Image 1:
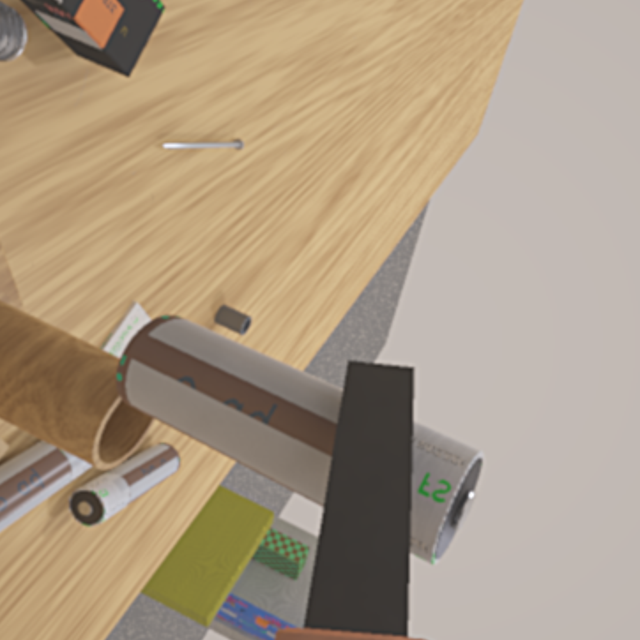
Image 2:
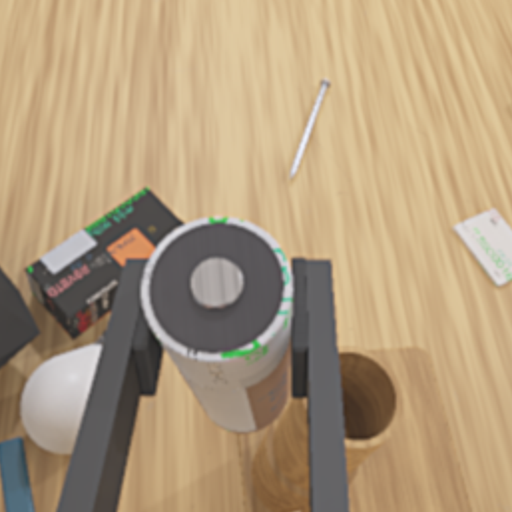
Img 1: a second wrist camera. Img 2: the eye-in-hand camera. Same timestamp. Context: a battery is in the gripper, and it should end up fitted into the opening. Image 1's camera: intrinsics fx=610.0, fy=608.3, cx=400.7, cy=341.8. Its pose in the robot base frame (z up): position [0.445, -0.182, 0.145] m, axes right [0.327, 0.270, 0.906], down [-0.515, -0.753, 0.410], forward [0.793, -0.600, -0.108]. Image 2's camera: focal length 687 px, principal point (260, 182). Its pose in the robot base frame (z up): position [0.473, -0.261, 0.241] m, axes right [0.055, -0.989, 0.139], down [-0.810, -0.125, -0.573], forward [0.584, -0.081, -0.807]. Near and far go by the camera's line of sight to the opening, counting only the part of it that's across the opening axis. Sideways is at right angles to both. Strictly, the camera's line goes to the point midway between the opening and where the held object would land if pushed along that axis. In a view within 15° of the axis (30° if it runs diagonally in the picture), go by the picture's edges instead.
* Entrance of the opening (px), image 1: (130, 421)
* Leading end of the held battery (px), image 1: (156, 360)
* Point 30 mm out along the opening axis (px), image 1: (238, 475)
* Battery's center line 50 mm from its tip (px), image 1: (360, 460)
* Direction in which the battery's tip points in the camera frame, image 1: [-0.88, -0.35, 0.32]
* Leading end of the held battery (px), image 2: (243, 385)
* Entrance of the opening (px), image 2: (353, 394)
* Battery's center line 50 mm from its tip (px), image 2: (227, 324)
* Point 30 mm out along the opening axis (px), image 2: (388, 348)
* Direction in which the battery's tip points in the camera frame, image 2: [0.03, 0.46, 0.89]
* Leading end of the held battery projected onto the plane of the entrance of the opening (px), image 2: (239, 397)
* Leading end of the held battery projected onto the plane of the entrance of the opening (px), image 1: (119, 343)
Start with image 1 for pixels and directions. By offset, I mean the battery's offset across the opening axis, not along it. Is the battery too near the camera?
Yes
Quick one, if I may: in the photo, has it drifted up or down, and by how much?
Up, 14 mm
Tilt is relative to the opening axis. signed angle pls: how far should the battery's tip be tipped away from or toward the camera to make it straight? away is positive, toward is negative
-13°
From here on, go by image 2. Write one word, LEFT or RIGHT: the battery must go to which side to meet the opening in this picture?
RIGHT
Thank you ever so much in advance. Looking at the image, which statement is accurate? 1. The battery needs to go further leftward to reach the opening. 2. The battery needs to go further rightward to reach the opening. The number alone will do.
2
